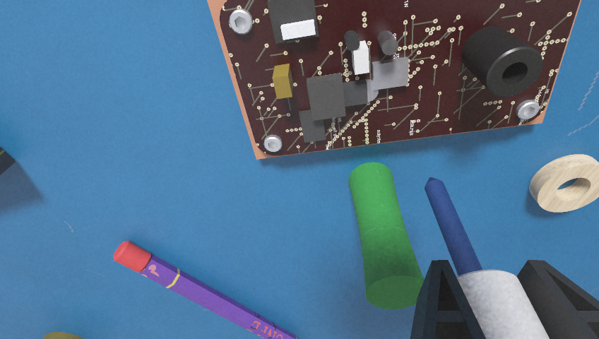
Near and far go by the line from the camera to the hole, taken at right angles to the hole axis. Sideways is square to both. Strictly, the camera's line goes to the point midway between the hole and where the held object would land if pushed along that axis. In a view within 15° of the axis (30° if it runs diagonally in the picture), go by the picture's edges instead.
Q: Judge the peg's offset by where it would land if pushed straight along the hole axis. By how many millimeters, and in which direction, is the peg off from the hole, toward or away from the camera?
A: 6.5 mm away from the camera

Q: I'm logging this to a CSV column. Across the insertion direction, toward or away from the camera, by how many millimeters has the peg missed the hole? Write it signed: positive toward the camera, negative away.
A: -6.5

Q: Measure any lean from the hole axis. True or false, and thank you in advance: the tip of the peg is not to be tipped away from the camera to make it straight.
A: False

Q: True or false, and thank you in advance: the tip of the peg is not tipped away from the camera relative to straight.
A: True

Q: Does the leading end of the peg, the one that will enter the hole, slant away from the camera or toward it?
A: toward

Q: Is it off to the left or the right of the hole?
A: left

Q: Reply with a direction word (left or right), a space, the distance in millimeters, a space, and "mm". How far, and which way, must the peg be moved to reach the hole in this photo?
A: right 26.1 mm

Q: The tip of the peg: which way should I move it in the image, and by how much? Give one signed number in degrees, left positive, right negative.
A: 2°

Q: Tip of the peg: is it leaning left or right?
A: Right.
